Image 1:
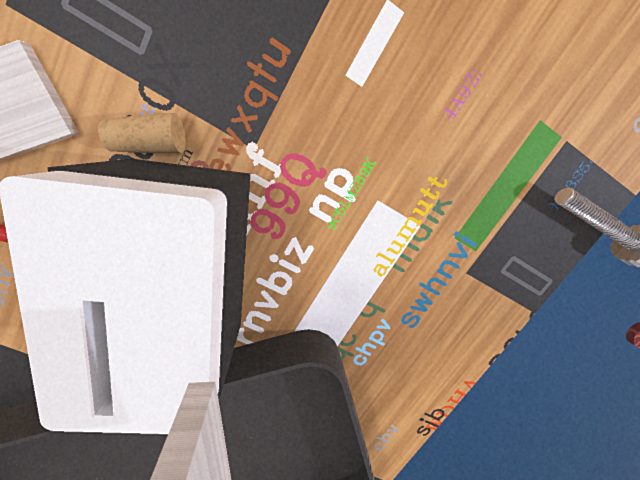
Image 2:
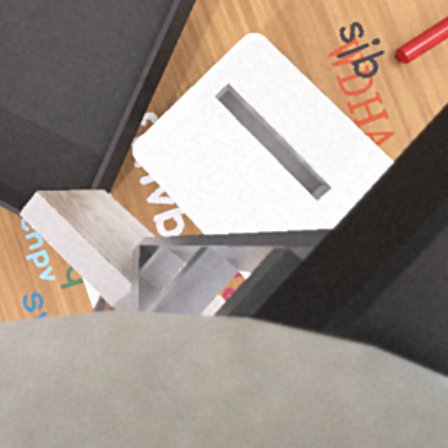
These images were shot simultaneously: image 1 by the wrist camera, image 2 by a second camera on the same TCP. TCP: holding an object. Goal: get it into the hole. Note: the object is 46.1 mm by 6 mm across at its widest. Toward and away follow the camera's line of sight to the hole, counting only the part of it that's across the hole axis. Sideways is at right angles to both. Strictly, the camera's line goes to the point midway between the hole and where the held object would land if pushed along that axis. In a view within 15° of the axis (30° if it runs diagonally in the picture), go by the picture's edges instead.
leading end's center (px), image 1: (214, 446)
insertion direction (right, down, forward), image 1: [-0.08, -0.31, 0.95]
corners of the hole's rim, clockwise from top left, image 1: (81, 301), (102, 303), (112, 417), (93, 416)
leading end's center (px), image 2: (158, 253)
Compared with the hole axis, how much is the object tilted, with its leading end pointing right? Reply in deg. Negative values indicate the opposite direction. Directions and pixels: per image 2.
4
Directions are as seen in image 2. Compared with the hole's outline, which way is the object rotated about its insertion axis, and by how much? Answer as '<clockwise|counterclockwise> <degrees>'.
counterclockwise 7
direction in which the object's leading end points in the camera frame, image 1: [-0.07, -0.39, 0.92]
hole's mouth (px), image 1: (97, 363)
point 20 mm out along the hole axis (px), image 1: (53, 414)
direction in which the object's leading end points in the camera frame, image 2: [0.28, 0.06, 0.96]
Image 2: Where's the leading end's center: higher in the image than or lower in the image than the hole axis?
lower
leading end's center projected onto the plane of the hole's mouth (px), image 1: (234, 368)
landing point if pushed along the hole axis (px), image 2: (171, 235)
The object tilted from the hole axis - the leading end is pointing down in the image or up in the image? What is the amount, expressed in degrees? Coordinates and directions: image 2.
down, 4°
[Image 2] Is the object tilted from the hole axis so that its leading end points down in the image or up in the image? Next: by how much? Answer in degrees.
down, 4°
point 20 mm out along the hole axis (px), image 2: (278, 138)
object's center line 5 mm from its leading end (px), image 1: (209, 466)
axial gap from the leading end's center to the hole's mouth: 28.9 mm
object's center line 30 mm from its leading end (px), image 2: (126, 274)
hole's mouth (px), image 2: (271, 140)
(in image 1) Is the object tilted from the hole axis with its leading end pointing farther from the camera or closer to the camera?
closer
